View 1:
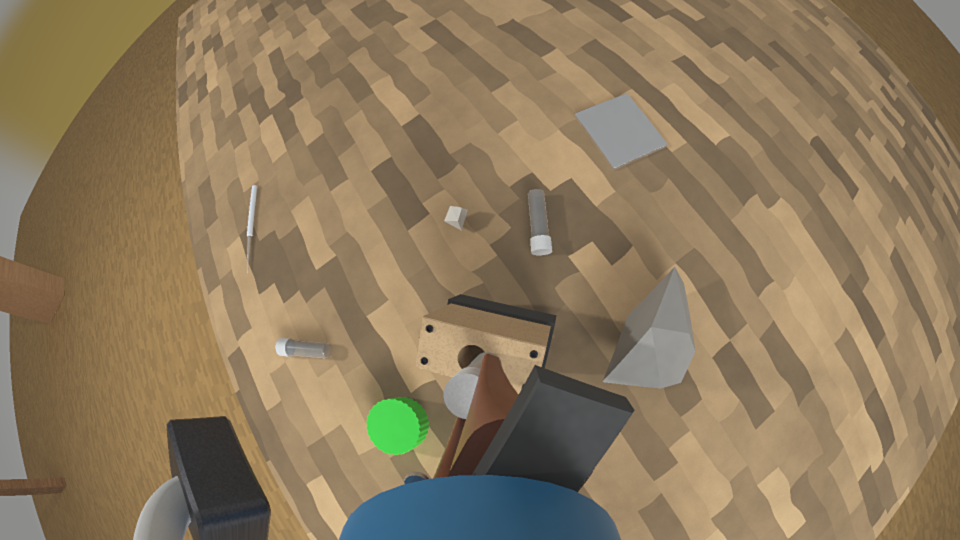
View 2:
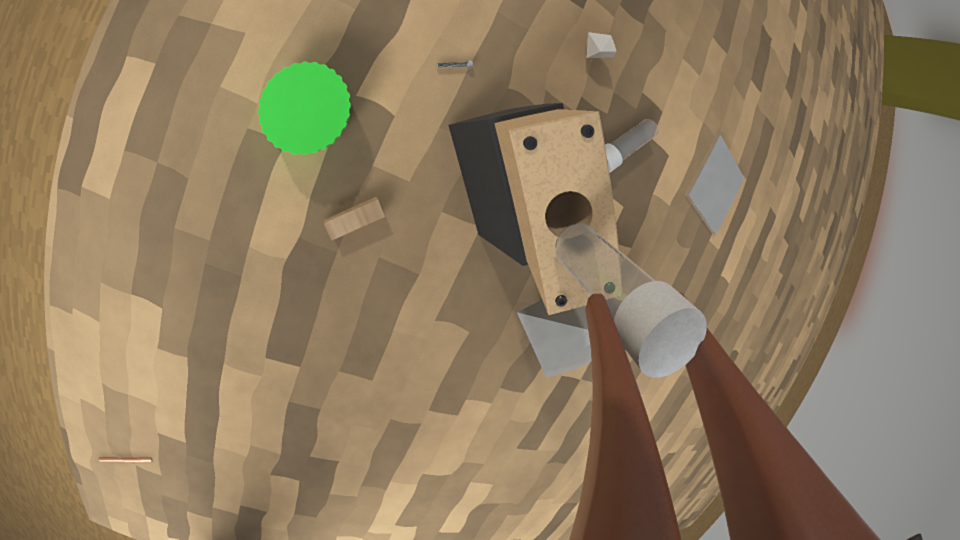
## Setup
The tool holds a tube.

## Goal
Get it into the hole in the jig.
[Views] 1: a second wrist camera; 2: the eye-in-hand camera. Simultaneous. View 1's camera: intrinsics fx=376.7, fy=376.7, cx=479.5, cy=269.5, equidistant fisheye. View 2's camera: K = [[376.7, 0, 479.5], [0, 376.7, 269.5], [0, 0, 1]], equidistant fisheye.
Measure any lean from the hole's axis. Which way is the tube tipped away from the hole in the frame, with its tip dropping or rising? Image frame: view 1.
dropping
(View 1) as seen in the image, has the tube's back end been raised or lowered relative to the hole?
it's been raised.
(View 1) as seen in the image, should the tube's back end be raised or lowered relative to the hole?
it should be lowered.
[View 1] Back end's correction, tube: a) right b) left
b
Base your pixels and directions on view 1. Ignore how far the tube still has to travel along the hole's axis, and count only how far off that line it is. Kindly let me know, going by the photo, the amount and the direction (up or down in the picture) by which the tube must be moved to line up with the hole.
Up, 2.0 mm
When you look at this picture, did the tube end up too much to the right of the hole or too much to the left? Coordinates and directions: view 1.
right
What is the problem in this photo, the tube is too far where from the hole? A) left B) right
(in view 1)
B
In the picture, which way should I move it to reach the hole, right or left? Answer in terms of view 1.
left
